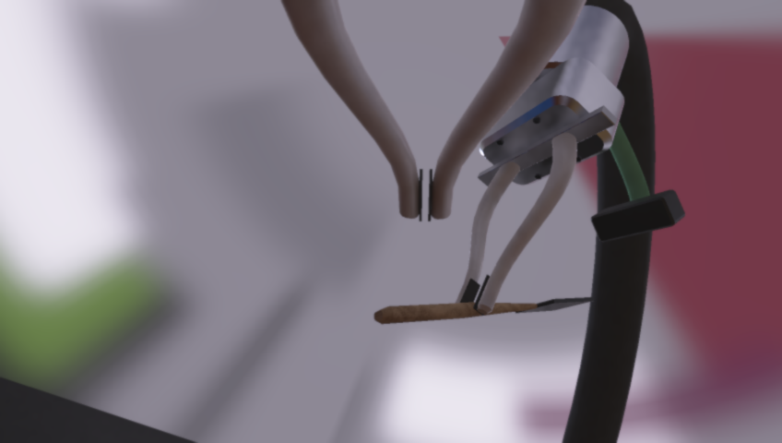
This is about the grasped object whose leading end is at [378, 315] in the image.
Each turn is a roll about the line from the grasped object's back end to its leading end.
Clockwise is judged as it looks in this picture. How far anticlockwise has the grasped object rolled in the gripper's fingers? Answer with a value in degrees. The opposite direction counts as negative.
+7
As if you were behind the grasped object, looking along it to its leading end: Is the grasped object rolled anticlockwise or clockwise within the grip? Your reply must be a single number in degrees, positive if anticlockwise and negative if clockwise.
-7
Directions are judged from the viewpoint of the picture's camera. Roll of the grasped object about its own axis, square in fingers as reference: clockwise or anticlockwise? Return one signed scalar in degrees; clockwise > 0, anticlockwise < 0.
-7
